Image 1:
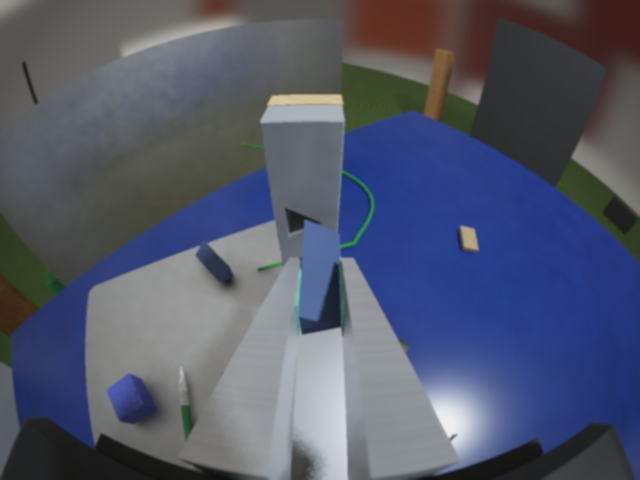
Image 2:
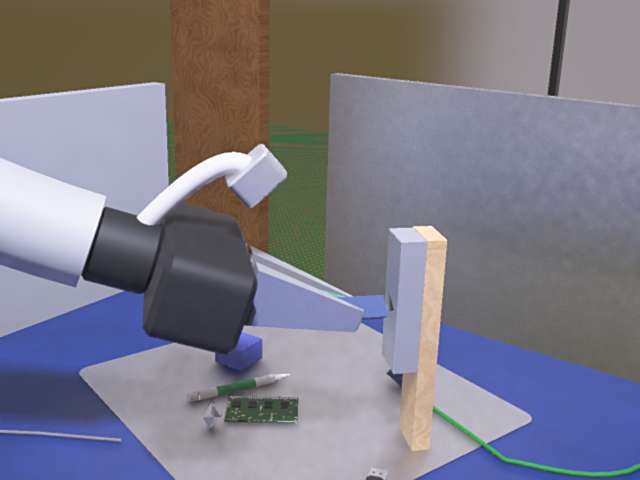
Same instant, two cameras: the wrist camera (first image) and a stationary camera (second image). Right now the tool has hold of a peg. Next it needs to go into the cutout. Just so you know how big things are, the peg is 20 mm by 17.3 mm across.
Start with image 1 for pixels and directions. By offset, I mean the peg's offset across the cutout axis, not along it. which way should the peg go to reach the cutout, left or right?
left
